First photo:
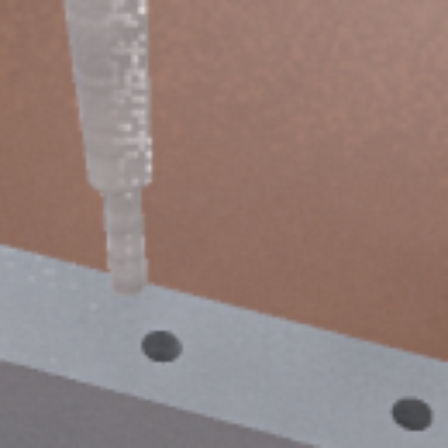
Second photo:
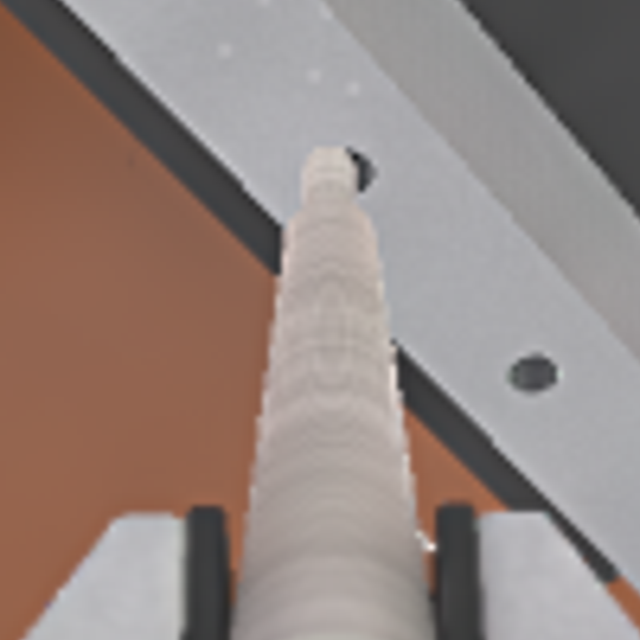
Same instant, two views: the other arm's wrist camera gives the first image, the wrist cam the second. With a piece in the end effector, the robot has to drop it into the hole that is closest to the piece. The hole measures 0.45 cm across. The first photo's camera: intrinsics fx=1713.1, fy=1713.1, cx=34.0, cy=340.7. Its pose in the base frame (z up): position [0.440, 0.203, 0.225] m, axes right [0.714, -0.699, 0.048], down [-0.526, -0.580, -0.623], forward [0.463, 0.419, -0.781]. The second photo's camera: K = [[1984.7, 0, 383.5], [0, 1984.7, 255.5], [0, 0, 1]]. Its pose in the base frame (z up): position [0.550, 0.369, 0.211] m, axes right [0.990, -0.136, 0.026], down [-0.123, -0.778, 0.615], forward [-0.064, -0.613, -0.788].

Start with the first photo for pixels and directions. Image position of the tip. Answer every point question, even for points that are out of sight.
(129, 286)

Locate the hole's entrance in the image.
(161, 346)

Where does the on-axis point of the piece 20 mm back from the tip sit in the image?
(116, 131)

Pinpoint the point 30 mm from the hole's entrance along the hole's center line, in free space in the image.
(194, 155)

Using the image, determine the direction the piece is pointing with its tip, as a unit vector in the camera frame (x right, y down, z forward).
[0.10, 0.77, 0.63]

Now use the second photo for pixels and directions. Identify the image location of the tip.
(329, 168)

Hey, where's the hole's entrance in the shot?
(346, 173)

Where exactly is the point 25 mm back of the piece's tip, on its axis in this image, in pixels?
(330, 300)

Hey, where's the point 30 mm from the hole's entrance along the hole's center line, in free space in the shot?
(351, 417)

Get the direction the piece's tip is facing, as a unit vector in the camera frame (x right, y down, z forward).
[-0.03, -0.40, 0.92]

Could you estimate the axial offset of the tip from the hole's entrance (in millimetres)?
6

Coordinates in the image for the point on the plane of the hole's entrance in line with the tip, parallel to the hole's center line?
(329, 123)

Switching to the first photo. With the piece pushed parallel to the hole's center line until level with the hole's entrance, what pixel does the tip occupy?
(124, 322)

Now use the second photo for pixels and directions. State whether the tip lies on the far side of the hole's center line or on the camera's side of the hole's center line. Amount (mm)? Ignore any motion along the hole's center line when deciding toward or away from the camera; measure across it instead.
5 mm to the camera's side

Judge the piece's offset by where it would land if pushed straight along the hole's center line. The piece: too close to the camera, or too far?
Too close

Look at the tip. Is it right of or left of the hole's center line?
left

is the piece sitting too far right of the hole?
no

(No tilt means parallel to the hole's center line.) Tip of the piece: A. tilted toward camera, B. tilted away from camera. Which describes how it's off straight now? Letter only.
B

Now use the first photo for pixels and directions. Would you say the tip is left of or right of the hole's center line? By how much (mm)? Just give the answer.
5 mm left
